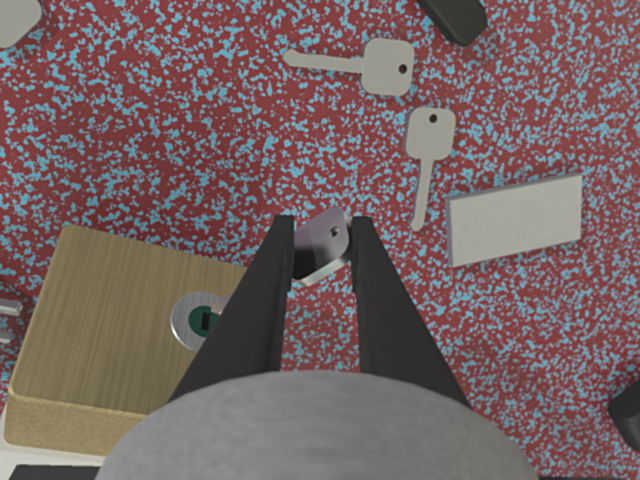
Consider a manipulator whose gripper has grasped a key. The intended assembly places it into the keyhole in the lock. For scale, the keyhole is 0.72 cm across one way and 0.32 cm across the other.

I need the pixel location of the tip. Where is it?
(214, 311)
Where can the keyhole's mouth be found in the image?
(206, 321)
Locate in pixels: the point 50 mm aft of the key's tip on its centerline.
(334, 236)
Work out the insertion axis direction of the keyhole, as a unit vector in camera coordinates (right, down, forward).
[-0.41, 0.57, 0.71]
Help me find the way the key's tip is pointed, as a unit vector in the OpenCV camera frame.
[-0.79, 0.50, 0.35]
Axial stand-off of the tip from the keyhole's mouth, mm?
11.5 mm
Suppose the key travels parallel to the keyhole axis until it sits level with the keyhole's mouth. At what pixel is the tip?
(205, 327)
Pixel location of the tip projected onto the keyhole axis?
(215, 305)
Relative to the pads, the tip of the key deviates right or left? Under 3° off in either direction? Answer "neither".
Left
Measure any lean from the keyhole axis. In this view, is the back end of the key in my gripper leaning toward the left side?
No
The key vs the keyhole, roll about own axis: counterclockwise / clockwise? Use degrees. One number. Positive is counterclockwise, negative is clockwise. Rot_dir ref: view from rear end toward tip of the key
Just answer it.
0
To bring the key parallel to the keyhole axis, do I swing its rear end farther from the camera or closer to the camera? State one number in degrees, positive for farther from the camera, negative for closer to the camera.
-20
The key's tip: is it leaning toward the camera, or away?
toward
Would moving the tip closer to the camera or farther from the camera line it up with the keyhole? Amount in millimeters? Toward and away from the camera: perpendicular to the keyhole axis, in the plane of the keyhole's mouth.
Farther, 2.3 mm
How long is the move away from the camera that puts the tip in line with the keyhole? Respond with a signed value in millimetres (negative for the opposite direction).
2.3
